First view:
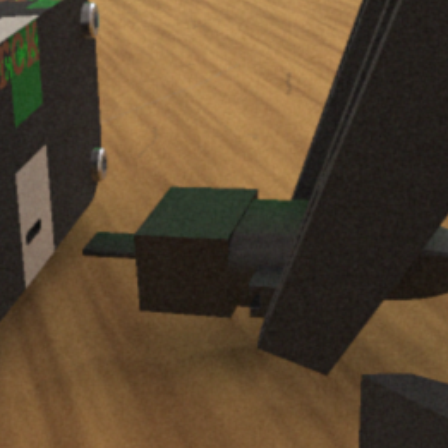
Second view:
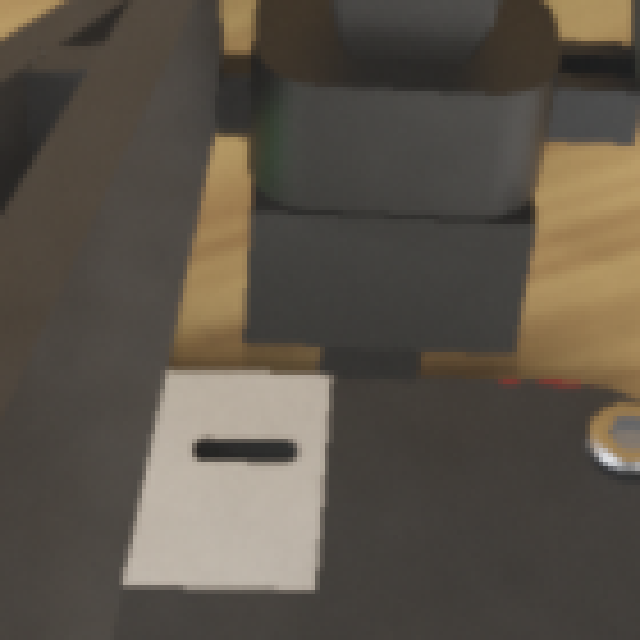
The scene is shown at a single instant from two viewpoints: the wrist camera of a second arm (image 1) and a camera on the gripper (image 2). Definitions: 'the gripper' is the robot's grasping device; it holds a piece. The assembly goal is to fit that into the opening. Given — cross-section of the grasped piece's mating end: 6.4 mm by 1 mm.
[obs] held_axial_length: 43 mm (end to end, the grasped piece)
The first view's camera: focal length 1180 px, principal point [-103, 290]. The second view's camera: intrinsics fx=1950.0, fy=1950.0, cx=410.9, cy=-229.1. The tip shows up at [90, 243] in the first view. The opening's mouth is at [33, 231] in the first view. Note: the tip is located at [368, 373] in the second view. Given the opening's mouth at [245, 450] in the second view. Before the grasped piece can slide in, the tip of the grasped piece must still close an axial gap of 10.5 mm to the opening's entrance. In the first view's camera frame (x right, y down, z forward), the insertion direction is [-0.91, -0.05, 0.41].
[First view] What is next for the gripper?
Swing the piece's back end 5° away from the camera, pivoting on its tip. Turn it 2° clockwise, as seen from its back end. Shift the piece 1 mm up in the image and 9 mm away from the camera. Then slide it straight in.
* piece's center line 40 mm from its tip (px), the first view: [423, 260]
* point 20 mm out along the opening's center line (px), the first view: [176, 235]
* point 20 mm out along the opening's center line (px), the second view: [231, 244]
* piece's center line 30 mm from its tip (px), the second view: [408, 21]
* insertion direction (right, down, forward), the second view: [-0.01, 0.83, 0.56]
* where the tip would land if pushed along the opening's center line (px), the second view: [369, 476]
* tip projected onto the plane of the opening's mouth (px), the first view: [14, 241]
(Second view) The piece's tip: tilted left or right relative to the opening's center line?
left
